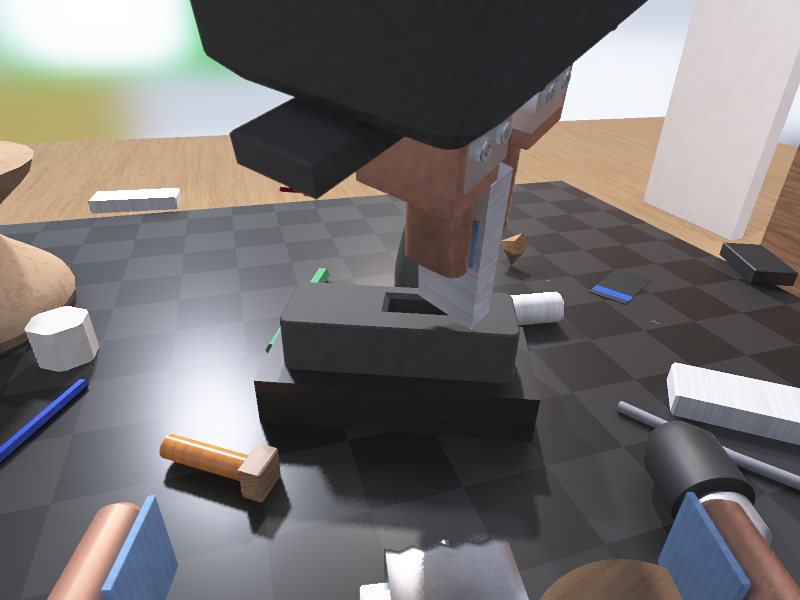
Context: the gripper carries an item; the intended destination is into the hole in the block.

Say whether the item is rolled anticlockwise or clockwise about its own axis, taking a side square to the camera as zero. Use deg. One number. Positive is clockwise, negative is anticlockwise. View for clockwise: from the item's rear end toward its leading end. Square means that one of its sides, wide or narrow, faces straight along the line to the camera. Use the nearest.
35
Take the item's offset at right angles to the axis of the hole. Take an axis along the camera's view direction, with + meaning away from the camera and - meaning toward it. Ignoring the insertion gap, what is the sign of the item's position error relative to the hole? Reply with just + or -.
-
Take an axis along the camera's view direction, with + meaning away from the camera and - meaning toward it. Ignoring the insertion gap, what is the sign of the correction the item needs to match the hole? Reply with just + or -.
+
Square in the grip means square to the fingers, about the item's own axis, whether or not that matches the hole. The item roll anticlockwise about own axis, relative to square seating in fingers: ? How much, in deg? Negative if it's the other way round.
-6
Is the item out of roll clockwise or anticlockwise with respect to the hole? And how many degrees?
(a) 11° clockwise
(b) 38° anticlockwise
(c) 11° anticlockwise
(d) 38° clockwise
d
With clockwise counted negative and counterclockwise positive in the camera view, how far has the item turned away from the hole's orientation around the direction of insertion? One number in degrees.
-38°
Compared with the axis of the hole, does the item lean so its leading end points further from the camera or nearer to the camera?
Further
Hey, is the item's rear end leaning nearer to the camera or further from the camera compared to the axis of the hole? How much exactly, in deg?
21° nearer
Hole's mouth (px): (420, 303)
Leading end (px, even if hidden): (452, 305)
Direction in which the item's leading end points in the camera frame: [0.03, 0.64, 0.77]
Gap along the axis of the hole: 6 mm
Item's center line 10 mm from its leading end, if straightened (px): (454, 278)
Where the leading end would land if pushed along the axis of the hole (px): (451, 321)
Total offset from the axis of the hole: 15 mm
